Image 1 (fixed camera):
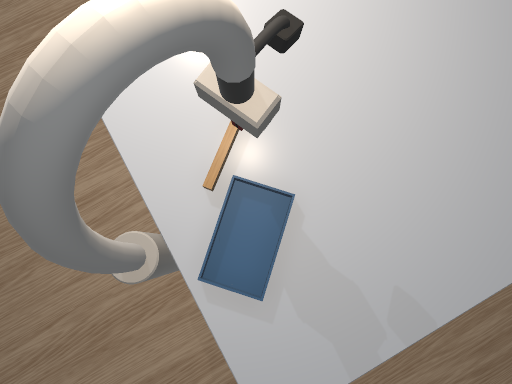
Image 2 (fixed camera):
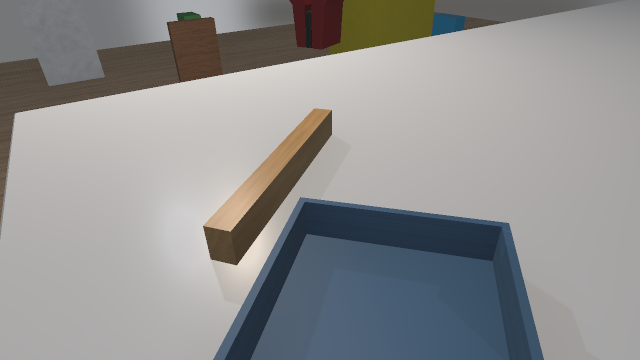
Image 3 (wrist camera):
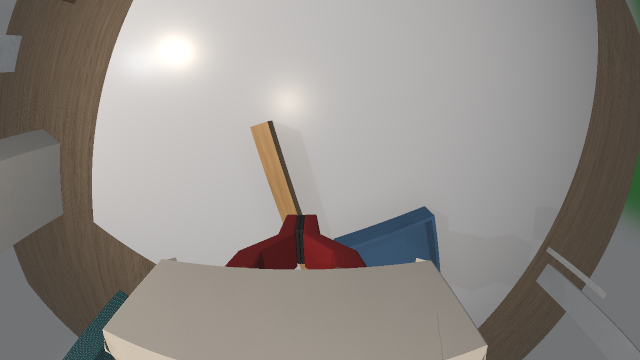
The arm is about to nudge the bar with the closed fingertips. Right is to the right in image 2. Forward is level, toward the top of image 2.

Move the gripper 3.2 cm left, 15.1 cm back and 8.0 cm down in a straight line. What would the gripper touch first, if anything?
The tray
